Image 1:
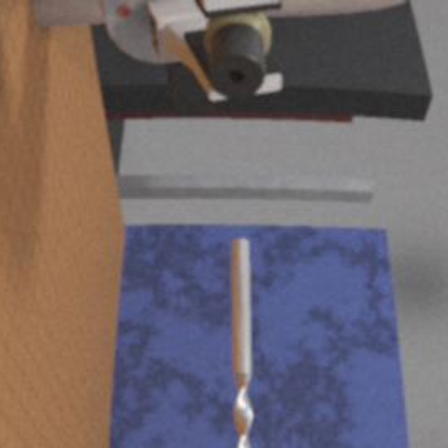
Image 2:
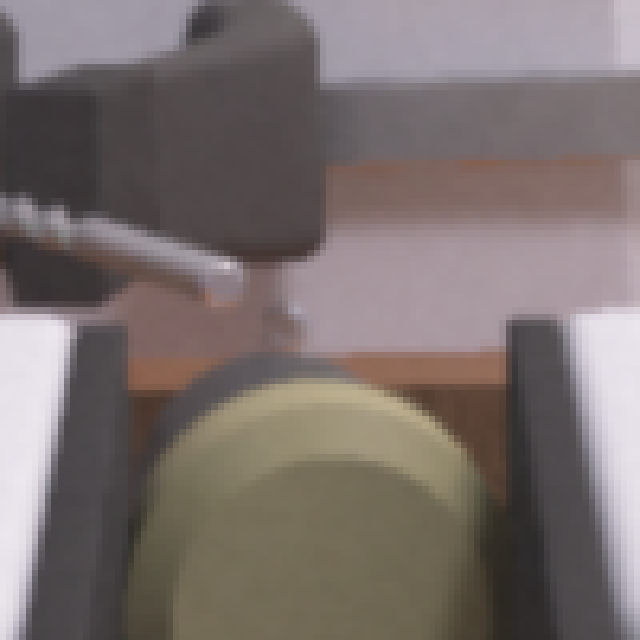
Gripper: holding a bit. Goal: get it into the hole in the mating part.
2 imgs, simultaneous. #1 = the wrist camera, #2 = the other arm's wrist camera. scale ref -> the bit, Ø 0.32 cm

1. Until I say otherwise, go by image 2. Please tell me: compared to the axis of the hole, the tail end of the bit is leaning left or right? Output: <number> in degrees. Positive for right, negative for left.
-19
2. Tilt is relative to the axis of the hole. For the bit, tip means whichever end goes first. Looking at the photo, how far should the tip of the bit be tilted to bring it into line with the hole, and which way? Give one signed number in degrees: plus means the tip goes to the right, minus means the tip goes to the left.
-19°
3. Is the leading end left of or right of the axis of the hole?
Right
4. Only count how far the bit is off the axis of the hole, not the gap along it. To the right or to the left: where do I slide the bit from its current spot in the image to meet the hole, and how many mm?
To the left, 3 mm
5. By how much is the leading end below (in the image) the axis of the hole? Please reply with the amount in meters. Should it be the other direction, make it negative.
-0.002
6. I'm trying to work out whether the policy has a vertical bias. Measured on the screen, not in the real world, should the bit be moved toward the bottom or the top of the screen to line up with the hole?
Bottom
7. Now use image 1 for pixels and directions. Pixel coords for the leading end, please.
(240, 241)
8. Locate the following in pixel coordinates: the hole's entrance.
(236, 77)
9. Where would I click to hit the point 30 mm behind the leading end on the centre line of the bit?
(242, 403)
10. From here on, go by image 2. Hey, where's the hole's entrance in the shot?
(273, 492)
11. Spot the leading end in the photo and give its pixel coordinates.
(225, 285)
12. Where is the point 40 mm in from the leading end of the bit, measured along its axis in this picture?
(22, 216)
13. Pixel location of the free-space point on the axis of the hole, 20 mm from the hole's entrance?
(236, 413)
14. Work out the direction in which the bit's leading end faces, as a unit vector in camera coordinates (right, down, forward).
[0.44, -0.06, -0.90]
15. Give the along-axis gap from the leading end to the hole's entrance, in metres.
0.057 m
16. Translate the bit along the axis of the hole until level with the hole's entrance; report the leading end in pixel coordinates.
(323, 456)
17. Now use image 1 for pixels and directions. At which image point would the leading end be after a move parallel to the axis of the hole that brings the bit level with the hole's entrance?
(242, 68)
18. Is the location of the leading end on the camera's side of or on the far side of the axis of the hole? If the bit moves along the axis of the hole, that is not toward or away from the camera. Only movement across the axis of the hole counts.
Camera's side
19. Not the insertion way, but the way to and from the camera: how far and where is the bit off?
3 mm too close to the camera
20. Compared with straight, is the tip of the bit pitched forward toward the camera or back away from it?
The tip is pitched forward toward the camera.
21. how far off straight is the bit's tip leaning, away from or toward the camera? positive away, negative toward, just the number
-19°
